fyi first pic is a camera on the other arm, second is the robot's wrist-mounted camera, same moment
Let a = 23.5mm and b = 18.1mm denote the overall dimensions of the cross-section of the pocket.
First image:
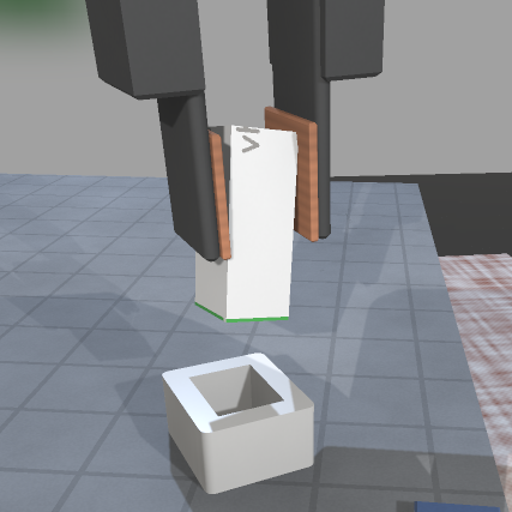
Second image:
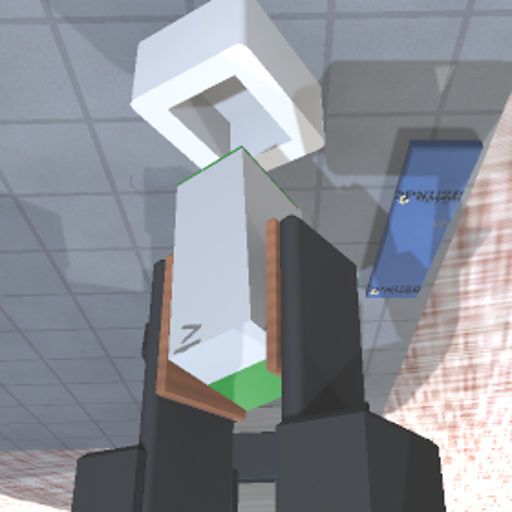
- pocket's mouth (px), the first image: (235, 388)
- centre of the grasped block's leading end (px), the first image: (240, 312)
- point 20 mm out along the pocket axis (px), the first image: (231, 318)
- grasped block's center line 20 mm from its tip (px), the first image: (243, 230)
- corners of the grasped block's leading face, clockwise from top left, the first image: (195, 304), (252, 302), (288, 319), (226, 322)
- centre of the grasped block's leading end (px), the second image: (241, 197)
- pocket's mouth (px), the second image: (232, 125)
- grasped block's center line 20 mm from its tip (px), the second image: (244, 268)
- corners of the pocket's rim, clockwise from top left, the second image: (167, 109), (234, 74), (292, 140), (229, 167)
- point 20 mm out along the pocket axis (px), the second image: (231, 195)
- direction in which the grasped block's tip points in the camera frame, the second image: [-0.08, -0.76, 0.65]
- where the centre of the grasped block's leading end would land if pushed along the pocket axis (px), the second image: (241, 121)
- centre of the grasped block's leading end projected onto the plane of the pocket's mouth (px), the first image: (244, 387)
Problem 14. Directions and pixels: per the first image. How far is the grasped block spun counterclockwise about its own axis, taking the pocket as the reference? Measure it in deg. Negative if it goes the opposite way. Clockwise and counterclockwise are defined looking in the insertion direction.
1
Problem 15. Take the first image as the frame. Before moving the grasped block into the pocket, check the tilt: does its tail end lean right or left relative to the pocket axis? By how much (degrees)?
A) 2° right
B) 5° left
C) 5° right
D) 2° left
C
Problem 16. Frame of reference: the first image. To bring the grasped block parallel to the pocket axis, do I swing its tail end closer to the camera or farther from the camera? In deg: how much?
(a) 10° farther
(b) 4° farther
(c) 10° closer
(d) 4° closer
c
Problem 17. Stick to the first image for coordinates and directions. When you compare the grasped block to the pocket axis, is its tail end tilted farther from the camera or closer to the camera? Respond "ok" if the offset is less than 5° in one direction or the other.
farther
